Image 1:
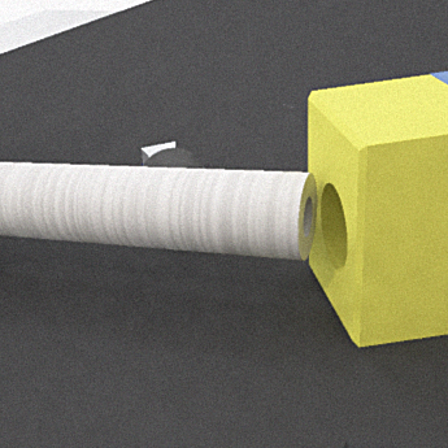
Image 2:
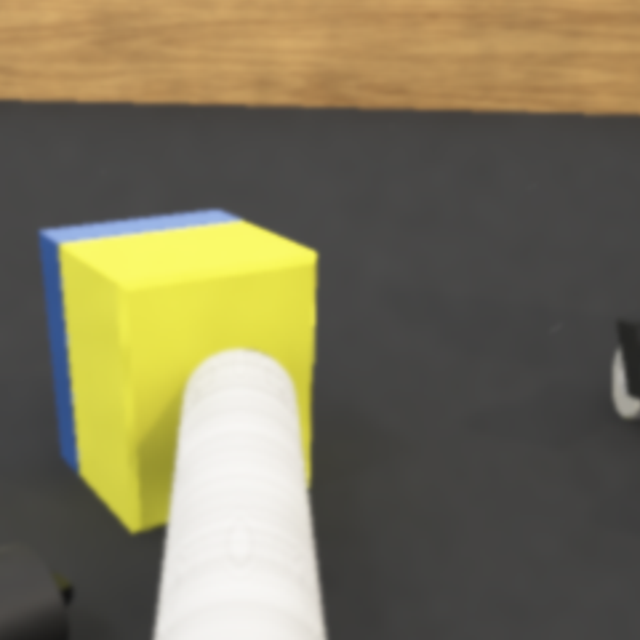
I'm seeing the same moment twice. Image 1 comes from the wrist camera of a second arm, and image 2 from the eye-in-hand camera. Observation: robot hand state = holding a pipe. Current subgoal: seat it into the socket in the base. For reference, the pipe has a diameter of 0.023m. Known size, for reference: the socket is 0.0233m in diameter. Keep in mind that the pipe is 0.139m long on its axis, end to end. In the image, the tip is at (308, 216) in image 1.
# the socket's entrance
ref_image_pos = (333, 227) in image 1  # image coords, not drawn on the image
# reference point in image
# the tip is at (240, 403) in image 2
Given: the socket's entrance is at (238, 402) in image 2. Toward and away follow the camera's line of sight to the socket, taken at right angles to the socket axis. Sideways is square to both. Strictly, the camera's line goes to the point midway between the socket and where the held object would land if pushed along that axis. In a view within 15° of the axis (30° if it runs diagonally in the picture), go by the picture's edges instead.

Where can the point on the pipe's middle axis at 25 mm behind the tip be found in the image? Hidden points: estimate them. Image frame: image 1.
(218, 211)

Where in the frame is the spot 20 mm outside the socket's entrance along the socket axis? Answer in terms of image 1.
(258, 238)

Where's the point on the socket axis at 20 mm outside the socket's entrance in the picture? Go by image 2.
(286, 436)

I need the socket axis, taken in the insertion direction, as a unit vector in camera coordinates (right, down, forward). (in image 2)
[-0.47, -0.45, 0.76]

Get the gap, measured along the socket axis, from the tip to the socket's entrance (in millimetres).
6.0

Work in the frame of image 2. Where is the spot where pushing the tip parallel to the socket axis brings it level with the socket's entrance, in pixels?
(226, 393)

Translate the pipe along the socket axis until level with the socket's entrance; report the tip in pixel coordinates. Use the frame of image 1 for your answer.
(330, 213)

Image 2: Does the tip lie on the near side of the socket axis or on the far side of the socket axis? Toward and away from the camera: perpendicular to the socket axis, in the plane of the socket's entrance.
near side

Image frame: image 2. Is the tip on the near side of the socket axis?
yes

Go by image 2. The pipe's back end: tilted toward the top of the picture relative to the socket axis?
no

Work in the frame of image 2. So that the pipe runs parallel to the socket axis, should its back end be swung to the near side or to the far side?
far side

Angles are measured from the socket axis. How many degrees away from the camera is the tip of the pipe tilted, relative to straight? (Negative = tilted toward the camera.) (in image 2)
21°

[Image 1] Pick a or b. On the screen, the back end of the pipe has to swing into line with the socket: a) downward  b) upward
a

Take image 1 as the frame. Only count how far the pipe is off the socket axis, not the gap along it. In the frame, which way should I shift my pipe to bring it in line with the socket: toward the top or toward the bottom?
bottom

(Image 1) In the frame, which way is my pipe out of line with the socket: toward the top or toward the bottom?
top
